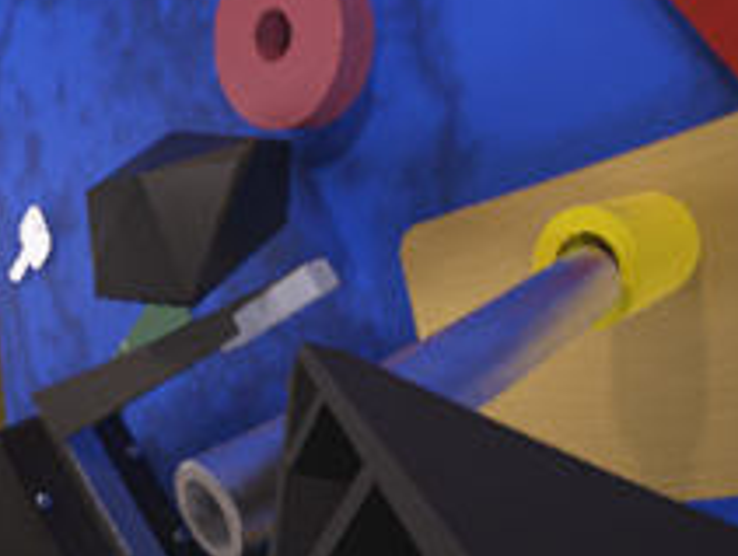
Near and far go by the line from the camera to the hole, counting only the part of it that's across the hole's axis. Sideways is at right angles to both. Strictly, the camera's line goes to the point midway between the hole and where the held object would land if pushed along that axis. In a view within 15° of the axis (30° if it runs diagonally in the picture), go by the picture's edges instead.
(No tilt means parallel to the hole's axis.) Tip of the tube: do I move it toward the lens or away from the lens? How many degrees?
Away from the lens, 7°
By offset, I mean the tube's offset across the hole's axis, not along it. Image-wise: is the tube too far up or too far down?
Too far down
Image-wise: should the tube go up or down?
Up
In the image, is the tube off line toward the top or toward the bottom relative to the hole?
Toward the bottom
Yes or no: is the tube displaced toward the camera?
Yes
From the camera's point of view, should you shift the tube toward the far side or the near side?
The far side
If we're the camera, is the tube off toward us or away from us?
toward us
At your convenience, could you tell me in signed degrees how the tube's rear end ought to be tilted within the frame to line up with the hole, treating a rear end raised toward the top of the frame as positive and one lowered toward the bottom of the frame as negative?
+8°
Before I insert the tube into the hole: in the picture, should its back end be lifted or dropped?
Lifted
